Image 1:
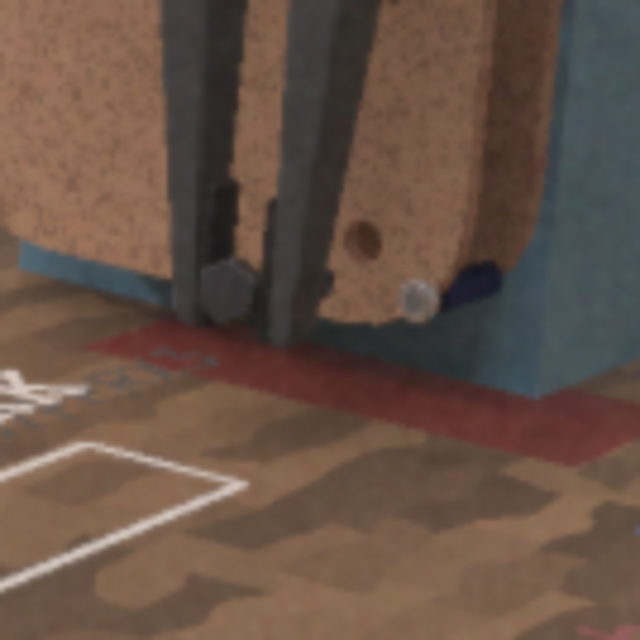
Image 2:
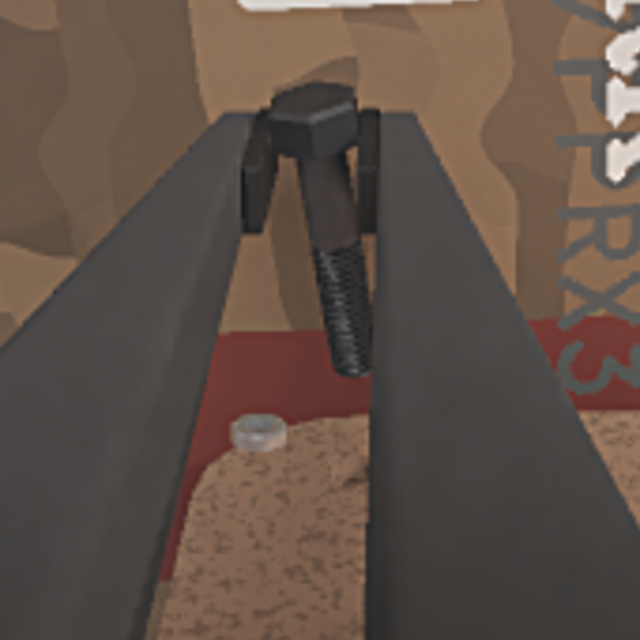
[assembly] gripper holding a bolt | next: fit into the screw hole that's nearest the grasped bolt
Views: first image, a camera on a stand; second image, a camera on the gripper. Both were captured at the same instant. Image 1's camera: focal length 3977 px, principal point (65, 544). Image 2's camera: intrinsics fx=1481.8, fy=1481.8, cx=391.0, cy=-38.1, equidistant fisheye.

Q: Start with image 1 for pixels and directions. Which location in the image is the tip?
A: (319, 281)
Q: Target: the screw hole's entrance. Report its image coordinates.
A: (362, 241)
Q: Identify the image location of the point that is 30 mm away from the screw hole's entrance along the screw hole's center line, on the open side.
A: (238, 279)
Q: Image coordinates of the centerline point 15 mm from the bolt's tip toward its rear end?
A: (271, 287)
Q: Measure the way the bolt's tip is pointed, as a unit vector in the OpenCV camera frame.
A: [0.47, -0.10, 0.88]
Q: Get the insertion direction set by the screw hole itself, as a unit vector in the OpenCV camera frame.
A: [0.60, -0.22, 0.77]
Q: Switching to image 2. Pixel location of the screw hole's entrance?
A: (353, 468)
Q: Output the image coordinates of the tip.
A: (356, 365)
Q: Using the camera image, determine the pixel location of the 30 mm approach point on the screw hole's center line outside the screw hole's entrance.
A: (351, 185)
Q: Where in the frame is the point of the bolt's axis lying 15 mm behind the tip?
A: (334, 235)
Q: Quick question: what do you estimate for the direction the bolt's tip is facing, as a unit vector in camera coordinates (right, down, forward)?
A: [0.13, 0.94, 0.32]
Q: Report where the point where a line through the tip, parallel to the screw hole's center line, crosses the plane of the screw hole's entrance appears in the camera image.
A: (357, 449)
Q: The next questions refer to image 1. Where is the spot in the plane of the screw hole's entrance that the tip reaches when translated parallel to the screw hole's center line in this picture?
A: (358, 269)
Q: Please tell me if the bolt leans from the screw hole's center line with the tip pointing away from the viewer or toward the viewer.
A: Away
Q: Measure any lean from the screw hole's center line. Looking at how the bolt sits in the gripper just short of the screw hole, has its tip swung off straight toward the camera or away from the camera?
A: Its tip has swung 11° away from the camera.
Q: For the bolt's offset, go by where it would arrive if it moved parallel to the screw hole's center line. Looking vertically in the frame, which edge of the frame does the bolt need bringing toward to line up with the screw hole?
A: The top edge
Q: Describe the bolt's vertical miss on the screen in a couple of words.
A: Too far down
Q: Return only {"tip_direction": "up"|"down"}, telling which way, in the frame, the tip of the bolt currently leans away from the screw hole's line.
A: {"tip_direction": "down"}
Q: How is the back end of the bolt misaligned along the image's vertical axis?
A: Tilted up
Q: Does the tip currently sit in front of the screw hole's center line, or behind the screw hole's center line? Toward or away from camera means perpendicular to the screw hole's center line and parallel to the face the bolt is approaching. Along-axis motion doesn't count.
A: Behind
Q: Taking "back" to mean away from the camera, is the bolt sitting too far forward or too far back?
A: too far back
